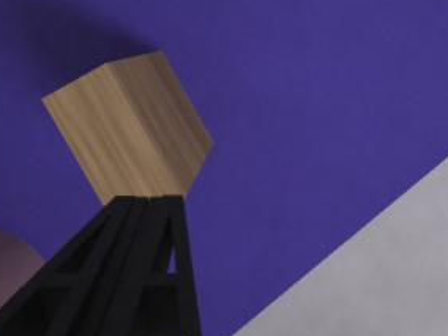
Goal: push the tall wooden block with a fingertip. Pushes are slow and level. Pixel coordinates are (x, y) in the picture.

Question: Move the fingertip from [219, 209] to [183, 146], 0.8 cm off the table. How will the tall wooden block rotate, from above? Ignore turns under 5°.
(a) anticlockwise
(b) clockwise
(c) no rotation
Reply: c

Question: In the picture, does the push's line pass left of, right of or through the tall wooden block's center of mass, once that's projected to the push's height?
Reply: Through it

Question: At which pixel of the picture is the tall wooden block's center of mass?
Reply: [145, 125]

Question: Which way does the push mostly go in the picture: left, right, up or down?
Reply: up
